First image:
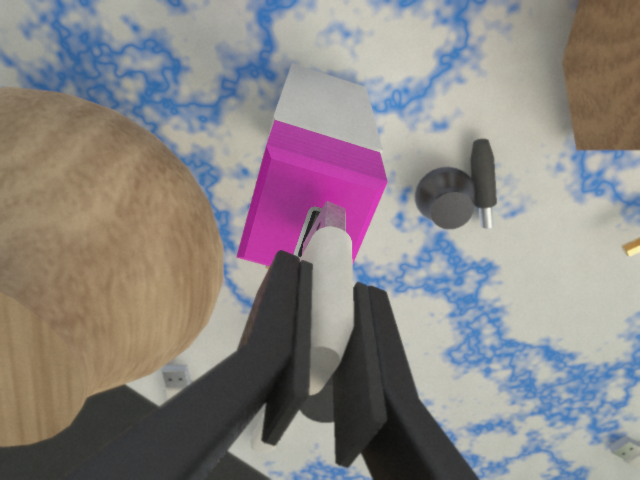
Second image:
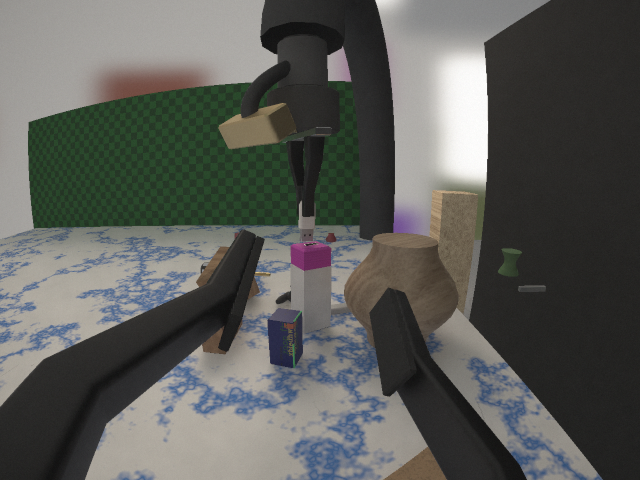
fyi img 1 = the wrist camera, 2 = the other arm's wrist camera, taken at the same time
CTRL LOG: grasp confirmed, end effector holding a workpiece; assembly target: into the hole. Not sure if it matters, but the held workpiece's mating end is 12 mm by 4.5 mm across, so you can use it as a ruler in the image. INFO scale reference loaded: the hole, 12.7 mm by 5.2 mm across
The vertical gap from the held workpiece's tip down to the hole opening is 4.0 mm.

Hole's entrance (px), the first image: [315, 236]
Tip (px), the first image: [324, 226]
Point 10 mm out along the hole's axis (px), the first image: [314, 261]
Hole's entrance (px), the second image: [311, 244]
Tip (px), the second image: [306, 240]
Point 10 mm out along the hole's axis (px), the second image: [311, 234]
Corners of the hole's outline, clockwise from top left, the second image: [304, 244], [315, 242], [318, 244], [306, 245]
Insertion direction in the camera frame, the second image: [-0.01, 0.97, 0.23]
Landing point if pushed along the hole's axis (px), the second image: [306, 244]
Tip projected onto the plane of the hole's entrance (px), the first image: [324, 217]

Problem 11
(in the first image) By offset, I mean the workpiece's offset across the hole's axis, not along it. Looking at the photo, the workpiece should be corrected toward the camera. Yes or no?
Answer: No

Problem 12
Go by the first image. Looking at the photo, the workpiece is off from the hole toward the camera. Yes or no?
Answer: Yes

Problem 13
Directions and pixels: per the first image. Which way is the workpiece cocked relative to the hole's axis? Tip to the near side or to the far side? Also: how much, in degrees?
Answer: 1 deg to the near side

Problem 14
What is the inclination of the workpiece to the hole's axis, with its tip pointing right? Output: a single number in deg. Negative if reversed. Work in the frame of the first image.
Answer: 1

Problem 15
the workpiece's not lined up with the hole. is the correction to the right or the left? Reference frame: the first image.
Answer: to the left

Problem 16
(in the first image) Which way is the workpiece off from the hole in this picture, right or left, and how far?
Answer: Right, 2 mm

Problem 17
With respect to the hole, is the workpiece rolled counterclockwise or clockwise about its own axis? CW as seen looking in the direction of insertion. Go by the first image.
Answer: Clockwise

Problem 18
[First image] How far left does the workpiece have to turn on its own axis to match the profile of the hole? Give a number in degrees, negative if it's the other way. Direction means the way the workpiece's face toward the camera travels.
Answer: 8
